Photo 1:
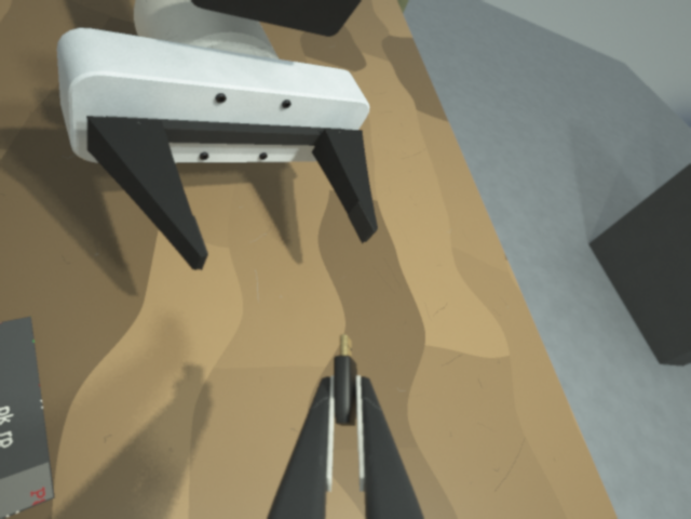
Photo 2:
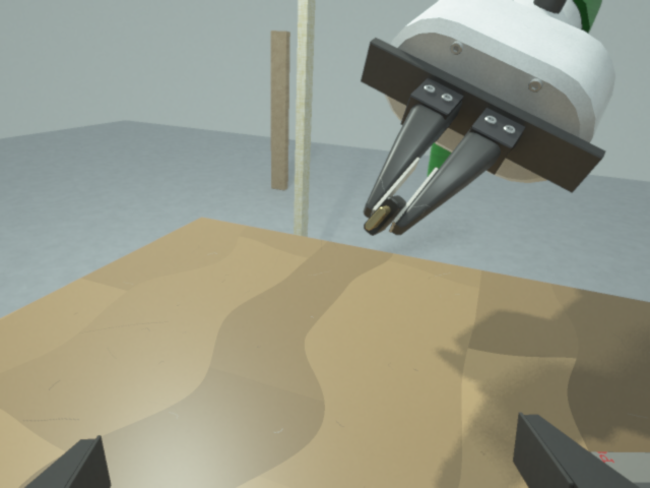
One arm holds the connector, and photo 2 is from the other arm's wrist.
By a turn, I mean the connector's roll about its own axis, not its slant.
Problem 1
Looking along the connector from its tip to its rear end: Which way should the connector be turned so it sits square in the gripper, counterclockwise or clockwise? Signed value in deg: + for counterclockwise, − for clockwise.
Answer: +12

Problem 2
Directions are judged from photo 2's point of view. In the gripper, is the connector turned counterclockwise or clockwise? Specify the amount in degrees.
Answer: clockwise, 12°

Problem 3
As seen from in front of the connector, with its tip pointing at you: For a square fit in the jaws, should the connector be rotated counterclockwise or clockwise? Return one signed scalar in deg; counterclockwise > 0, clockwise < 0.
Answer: +12
